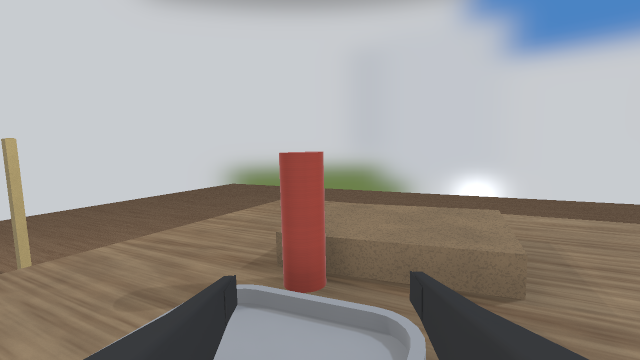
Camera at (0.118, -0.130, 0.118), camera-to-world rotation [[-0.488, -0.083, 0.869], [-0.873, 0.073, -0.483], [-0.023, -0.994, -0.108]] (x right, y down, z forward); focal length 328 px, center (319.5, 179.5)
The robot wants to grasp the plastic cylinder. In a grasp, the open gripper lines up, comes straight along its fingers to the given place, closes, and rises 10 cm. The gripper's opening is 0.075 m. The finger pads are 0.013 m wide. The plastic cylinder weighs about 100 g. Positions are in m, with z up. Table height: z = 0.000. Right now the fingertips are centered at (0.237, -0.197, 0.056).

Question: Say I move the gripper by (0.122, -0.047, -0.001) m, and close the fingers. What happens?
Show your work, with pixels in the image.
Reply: Open fingertips: (253, 222) and (344, 220)
Their height above the table: 0.055 m
Way in: clear.
The fingers overlap it by 0.016 m from their tips.
Width at the pads: 0.035 m
Once gripped, the pads press on it about 10° from head-on.
Weight: about 100 g
Center of mass: (303, 219)
The pads can hold that.
Answer: It's held firmly, and lifts cleanly.
